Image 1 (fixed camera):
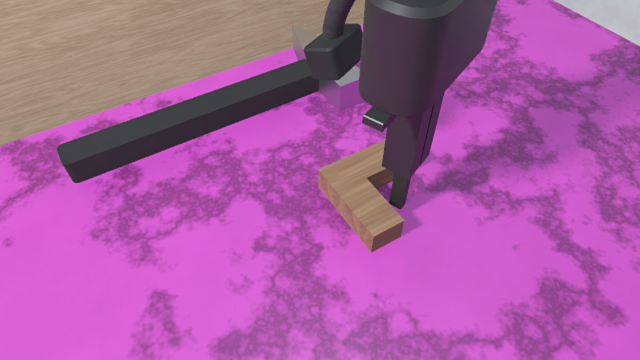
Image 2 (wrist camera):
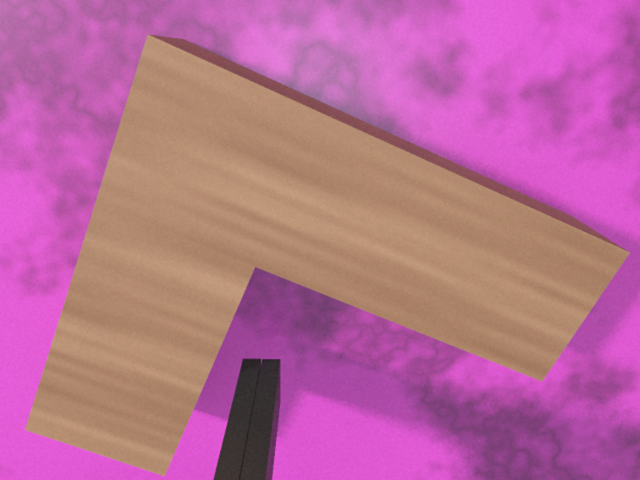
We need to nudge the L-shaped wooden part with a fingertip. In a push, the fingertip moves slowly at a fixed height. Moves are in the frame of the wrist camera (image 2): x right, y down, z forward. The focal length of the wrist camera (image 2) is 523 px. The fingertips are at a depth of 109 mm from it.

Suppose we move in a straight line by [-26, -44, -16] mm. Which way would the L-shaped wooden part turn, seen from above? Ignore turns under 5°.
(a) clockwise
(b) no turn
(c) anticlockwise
a

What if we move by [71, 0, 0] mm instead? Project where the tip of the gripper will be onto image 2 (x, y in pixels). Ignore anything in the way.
[605, 378]
